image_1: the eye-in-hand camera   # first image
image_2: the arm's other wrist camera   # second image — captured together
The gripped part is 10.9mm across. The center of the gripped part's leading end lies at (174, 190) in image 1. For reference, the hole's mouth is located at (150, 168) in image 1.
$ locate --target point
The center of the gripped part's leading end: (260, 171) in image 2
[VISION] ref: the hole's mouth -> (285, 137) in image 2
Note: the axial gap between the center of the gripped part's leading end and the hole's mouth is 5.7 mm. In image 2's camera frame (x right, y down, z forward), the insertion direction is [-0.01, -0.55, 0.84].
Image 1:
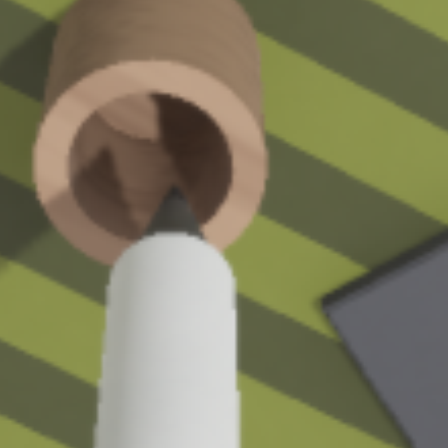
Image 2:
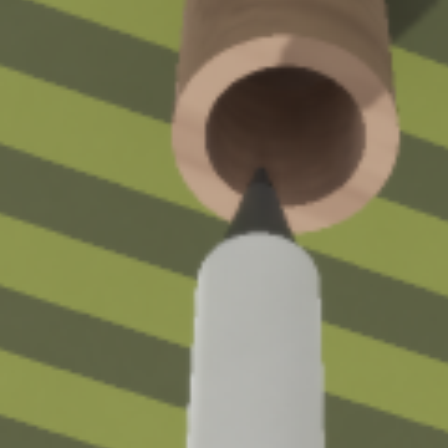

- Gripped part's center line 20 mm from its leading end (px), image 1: (171, 288)
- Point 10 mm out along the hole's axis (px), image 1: (147, 212)
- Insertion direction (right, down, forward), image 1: [0.00, -0.36, 0.93]
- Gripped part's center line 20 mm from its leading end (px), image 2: (258, 284)
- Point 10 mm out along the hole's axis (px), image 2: (285, 188)
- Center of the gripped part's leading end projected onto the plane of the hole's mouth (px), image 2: (261, 142)
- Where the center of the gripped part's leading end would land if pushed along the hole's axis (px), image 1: (175, 165)
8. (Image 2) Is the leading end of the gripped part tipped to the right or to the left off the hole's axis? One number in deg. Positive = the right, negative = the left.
0
